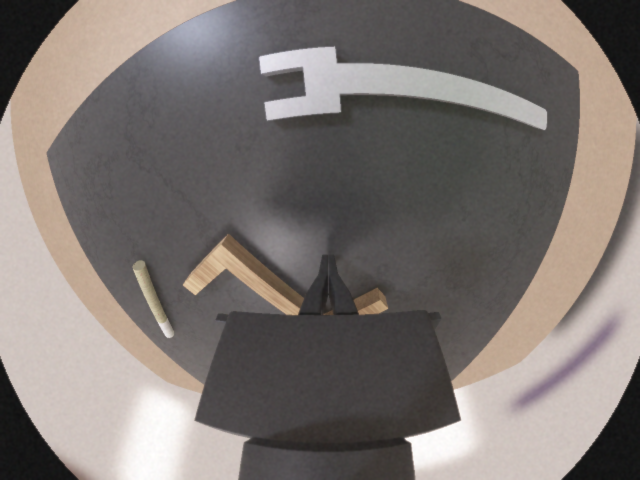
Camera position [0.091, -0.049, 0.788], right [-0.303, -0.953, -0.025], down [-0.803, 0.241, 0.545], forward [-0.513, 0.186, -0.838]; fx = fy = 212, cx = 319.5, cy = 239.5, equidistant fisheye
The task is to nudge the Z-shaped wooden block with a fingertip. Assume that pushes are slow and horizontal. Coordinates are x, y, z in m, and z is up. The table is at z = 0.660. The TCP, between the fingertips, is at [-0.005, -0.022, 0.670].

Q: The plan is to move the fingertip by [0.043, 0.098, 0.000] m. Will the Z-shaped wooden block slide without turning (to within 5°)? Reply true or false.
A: false

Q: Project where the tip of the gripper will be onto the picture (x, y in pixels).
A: [194, 250]

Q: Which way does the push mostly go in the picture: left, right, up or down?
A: left

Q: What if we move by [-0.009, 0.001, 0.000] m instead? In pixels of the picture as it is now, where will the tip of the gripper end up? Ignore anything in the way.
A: [329, 275]

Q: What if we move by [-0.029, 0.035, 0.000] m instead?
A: [298, 300]

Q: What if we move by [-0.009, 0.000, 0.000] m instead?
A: [331, 275]
